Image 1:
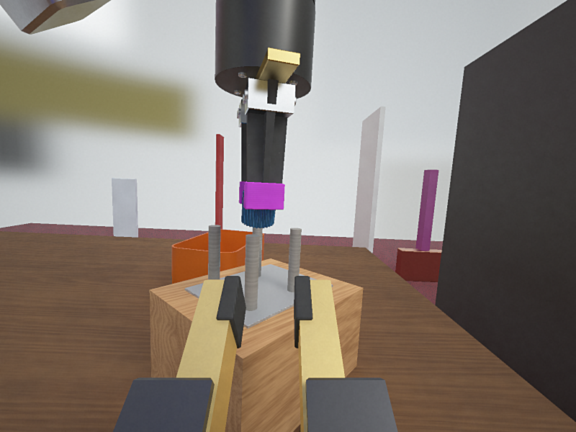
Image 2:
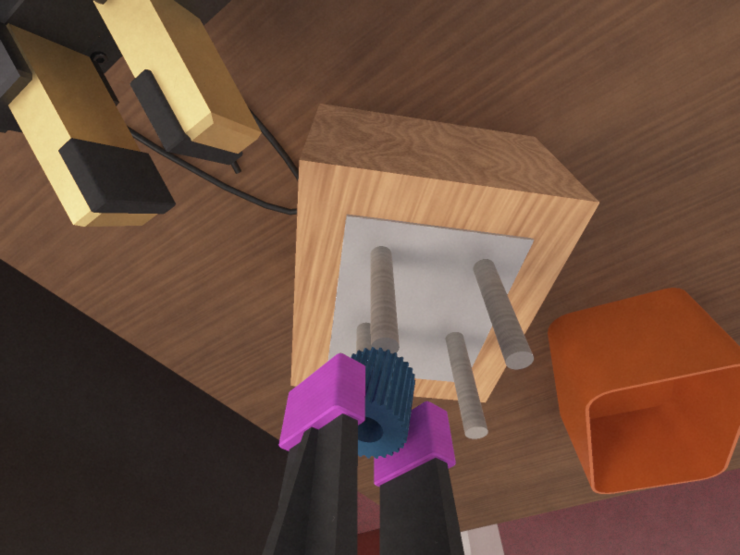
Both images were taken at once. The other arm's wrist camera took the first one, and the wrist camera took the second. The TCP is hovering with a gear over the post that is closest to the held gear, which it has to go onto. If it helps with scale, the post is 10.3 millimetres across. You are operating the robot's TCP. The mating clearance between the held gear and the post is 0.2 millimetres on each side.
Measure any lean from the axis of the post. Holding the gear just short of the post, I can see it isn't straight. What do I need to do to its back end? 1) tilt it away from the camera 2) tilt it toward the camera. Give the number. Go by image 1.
1

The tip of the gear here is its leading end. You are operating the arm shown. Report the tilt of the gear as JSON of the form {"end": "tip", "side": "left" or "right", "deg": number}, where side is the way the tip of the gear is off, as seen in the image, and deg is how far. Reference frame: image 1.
{"end": "tip", "side": "left", "deg": 3}

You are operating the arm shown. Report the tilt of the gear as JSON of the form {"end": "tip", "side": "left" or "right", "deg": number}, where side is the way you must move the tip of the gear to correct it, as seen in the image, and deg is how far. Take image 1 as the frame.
{"end": "tip", "side": "right", "deg": 3}

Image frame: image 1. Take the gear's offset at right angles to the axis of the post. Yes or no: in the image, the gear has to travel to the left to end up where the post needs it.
Yes

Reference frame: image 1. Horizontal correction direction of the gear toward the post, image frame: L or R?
L
